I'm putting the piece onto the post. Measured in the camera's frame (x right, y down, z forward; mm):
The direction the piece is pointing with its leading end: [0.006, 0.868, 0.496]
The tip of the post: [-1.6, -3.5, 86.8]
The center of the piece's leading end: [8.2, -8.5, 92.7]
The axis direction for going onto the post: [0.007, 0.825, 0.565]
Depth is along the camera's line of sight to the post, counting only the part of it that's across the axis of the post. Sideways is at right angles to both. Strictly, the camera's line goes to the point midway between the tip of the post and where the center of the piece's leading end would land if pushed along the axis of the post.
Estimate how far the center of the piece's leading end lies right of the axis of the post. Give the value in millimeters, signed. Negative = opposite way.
10
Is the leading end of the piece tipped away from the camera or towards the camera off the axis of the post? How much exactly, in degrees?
towards, 5°
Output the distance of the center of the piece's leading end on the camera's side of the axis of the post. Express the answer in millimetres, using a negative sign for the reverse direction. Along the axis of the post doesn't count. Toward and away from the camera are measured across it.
-8
